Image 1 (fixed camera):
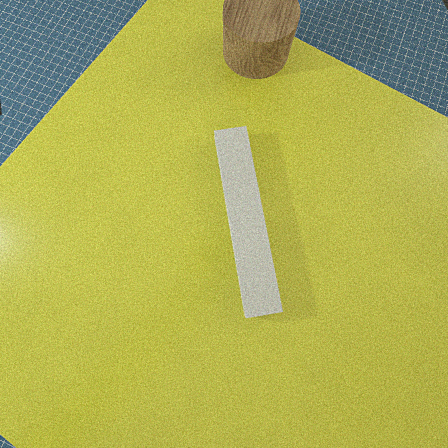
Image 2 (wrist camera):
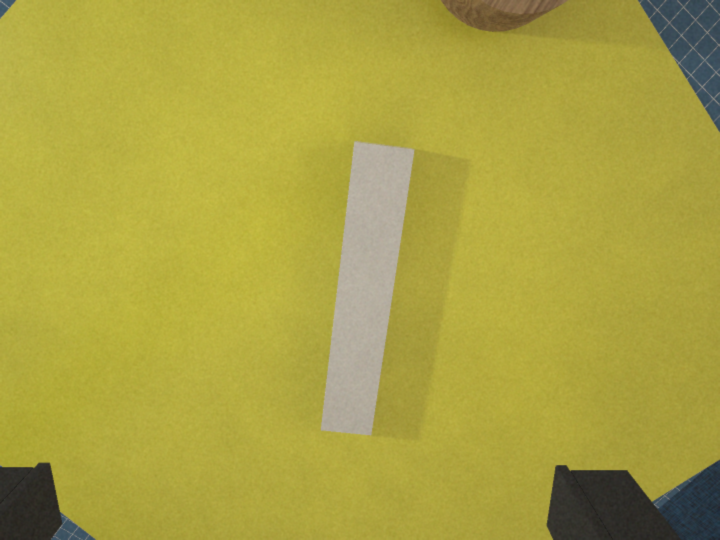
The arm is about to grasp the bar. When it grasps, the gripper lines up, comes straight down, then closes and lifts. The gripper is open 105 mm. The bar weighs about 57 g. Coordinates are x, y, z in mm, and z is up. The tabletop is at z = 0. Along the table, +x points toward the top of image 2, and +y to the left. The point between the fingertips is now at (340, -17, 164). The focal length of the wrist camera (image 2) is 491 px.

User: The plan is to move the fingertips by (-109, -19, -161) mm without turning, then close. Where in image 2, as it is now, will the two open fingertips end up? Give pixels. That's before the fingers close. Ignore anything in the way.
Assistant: (281, 447) and (458, 448)

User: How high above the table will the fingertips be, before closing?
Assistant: 3 mm

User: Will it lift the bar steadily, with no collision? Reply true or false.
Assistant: false

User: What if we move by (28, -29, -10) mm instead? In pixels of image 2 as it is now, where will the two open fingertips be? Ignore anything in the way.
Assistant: (195, 352) and (679, 356)

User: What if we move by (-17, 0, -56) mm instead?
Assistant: (165, 413) and (480, 415)

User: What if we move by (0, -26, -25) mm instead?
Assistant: (211, 424) and (612, 426)

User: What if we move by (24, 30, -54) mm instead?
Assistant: (46, 297) and (393, 300)
